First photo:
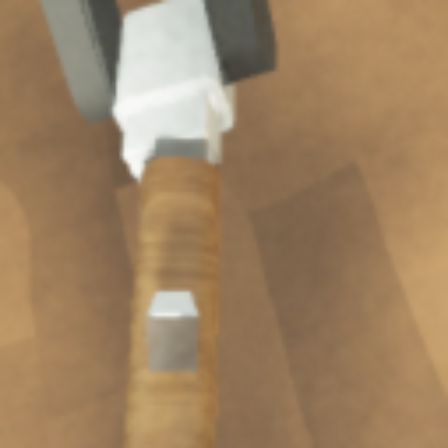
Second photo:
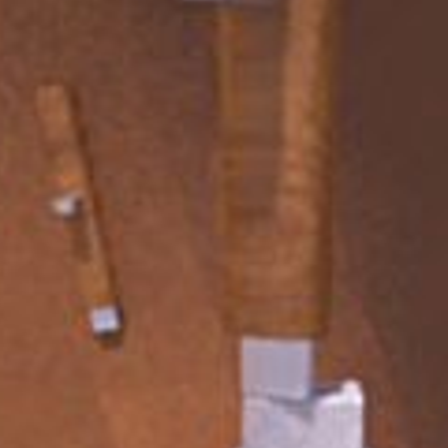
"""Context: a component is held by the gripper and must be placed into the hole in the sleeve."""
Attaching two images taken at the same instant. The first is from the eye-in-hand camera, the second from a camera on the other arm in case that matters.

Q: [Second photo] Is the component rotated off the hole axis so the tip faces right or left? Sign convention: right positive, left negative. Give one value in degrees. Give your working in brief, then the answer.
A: Tip at [276, 394]
20 mm back along its center line: [277, 155]
If it were straight, that would be at [273, 156]
The difference has a component of 3.6 px right
At about 12.28 px/mm, that's 3.6 / 12.28 = 0.3 mm
Its rear end leans asin(0.3 / 20) = 1° that way, so its tip points left
Answer: -1
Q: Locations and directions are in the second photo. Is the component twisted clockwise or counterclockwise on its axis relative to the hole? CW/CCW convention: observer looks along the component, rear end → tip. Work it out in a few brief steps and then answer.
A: Across its tip, its midline runs from [241, 391] to [311, 398]
Matched to the hole, that would run from [238, 394] to [314, 395]
So it's rolled about 22° clockwise
Answer: Clockwise
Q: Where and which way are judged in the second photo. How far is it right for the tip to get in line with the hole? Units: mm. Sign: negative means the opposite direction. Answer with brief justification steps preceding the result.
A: Tip at [276, 394], hole at [302, 389]
Gap along the axis ≈ 0.2 mm
Pushed straight in, it lands at [276, 397]
Its miss has a component of 26.2 px left
Scale that way ≈ 11.24 px/mm
Offset = 26.2 / 11.24 = 2.3 mm
Answer: +2.3
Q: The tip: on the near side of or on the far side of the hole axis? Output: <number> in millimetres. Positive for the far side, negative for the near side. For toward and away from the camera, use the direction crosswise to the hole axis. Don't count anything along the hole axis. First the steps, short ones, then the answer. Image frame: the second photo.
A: The second photo: tip at [276, 394], hole at [302, 389]
The first photo: tip at [182, 142], hole at [171, 160]
Let g be the gap along the axis, d the offset away from the second photo's camera, and s the offset to the right in the second photo
s ≈ -2.3 mm
In the second photo it looks -0.4 mm out along the axis: 0.96 g + 0.28 d = -0.4
In the first photo it looks -2.1 mm out along the axis: 0.69 g + 0.65 d + 0.31 s = -2.1
Solving: g = 0.3 mm, d = -2.5 mm
Answer: -2.5
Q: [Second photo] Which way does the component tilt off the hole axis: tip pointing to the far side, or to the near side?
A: Near side
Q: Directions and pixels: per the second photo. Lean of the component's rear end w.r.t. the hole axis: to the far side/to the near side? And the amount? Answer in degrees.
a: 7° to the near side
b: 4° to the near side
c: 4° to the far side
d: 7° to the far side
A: c
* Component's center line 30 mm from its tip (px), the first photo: [173, 362]
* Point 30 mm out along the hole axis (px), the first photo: [158, 367]
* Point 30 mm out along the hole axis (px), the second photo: [302, 24]
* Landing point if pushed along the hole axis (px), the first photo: [182, 141]
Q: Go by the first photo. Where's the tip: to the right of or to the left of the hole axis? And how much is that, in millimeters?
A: Right, 1.1 mm
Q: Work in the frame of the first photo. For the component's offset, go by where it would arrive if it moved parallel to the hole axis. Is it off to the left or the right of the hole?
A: right
